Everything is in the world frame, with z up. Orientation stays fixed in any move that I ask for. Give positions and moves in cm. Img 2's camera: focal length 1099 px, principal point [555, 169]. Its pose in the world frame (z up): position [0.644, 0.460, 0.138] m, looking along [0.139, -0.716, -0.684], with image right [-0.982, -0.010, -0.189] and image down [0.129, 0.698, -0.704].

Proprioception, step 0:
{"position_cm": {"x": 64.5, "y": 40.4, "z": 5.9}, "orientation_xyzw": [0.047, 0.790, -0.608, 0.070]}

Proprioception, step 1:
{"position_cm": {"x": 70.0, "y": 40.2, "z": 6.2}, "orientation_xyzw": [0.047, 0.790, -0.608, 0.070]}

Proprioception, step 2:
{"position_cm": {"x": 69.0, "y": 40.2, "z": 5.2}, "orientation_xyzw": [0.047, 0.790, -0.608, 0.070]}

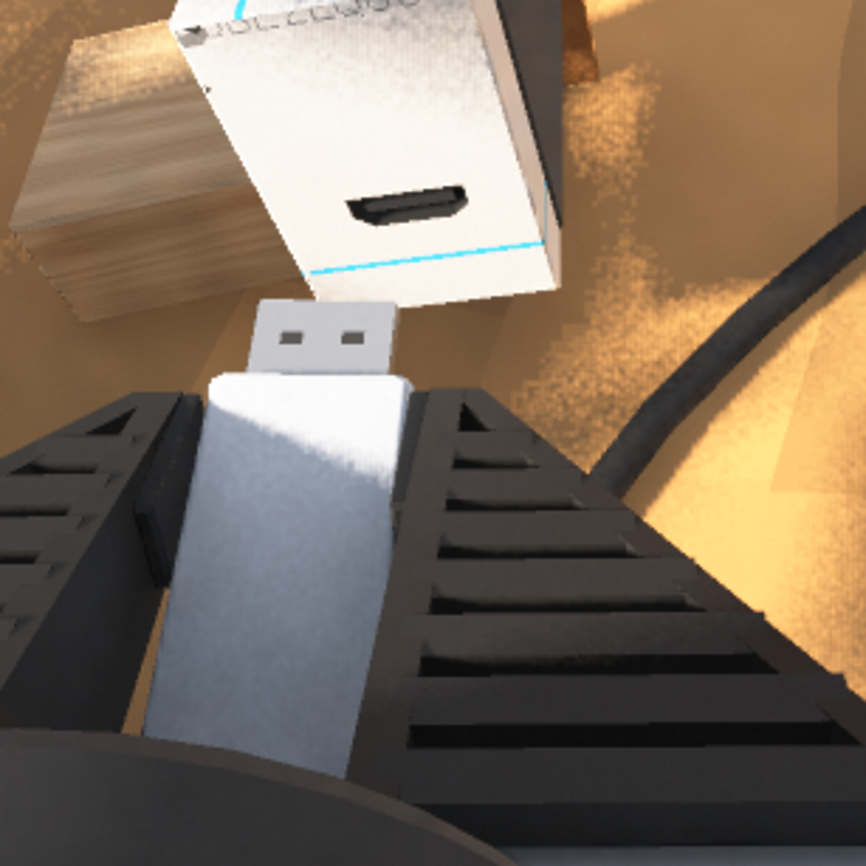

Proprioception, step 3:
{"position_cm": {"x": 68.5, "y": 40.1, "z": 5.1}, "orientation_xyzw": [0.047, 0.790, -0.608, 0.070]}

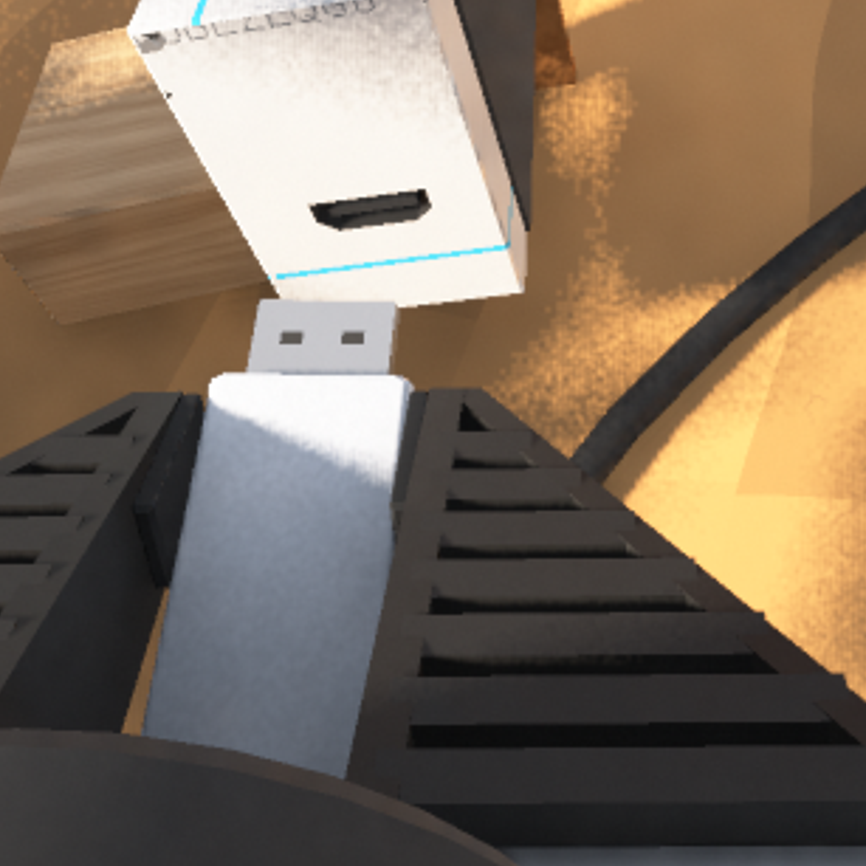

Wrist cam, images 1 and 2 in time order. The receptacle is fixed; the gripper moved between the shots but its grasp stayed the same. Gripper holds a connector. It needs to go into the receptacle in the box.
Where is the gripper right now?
{"x": 68.5, "y": 40.1, "z": 5.1}
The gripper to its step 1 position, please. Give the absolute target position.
{"x": 70.0, "y": 40.2, "z": 6.2}
